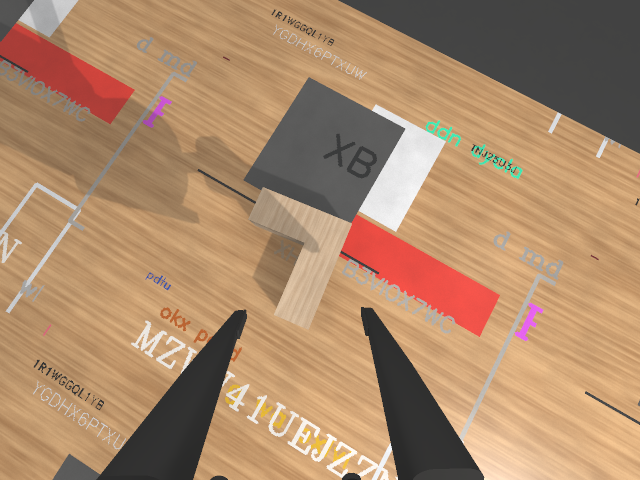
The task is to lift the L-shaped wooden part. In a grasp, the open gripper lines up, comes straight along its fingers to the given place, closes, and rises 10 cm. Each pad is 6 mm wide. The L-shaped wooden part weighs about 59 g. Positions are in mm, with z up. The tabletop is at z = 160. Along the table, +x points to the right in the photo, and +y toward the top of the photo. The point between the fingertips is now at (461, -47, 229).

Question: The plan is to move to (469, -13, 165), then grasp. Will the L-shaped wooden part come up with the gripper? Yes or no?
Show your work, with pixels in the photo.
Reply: Open fingertips: (276, 261) and (358, 260)
Their height above the table: 5 mm
Way in: clear.
The fingers overlap it by 28 mm from their tips.
Width at the pads: 35 mm
Once gripped, the pads press on it about 10° from head-on.
Weight: about 59 g
Center of mass: (303, 250)
The pads can hold that.
Answer: Yes

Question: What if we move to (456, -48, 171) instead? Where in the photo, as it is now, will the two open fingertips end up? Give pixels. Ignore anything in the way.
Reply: (257, 307) and (344, 305)

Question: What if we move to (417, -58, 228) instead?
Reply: (171, 332) and (285, 329)

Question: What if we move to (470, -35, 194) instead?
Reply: (271, 290) and (366, 288)
